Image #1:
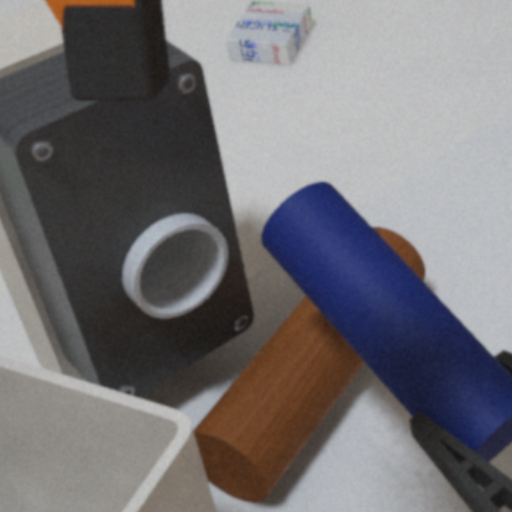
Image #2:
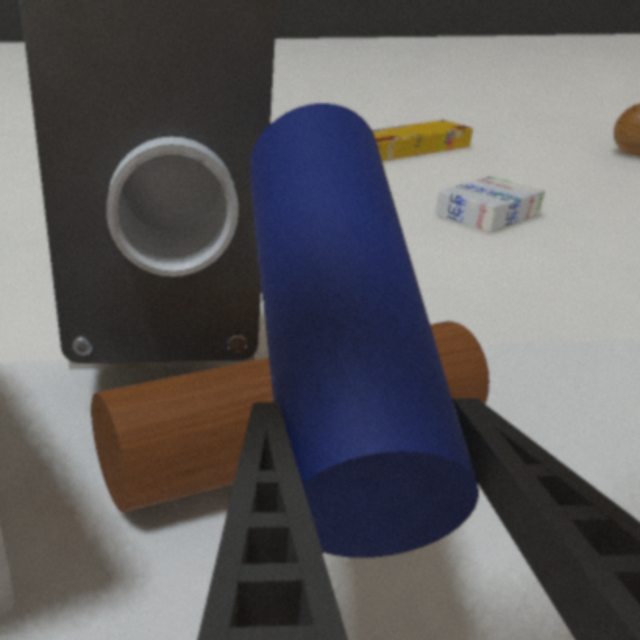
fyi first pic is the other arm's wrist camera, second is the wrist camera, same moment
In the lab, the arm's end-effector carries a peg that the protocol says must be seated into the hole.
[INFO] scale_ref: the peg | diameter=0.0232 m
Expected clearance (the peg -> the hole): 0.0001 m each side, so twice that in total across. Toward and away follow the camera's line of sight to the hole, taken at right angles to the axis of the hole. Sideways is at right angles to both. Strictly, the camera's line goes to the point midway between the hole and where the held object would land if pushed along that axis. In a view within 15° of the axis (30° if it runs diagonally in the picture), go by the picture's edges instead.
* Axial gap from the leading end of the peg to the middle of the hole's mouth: 19 mm
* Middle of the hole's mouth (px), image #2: (172,213)
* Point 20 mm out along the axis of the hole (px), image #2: (173,247)

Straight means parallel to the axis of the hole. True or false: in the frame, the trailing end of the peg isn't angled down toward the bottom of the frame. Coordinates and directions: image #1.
False
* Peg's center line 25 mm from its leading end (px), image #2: (330,251)
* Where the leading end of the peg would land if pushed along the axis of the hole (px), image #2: (298,139)
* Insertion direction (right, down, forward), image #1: [-0.67, -0.47, 0.57]

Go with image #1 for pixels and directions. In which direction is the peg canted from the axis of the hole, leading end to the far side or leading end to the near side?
Near side
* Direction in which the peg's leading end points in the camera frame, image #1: [-0.64, -0.67, 0.37]

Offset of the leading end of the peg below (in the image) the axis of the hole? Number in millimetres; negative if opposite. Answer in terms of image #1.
-29

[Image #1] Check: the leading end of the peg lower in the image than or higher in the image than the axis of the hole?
Higher
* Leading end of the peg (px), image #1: (299,216)
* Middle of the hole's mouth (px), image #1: (182,271)
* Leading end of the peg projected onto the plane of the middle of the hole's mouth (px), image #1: (255,183)
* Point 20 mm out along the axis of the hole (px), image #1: (226,310)
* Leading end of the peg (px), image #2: (313,165)
